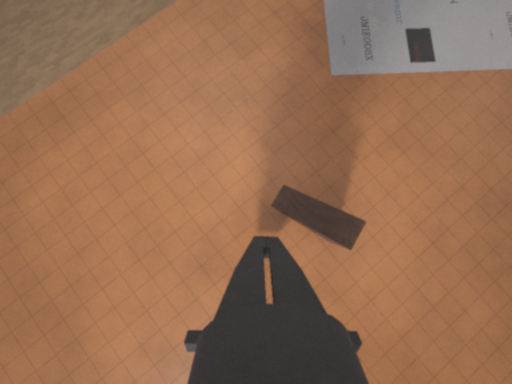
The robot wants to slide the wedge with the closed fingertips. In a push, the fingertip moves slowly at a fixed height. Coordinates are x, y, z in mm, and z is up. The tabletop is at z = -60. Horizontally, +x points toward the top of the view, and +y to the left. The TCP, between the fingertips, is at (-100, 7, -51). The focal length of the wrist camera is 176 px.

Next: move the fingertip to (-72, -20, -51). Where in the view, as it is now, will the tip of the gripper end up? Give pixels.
(294, 209)

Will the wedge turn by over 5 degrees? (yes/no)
yes

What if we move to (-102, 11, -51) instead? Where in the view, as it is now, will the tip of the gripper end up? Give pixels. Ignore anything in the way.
(260, 243)

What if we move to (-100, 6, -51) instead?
(266, 240)
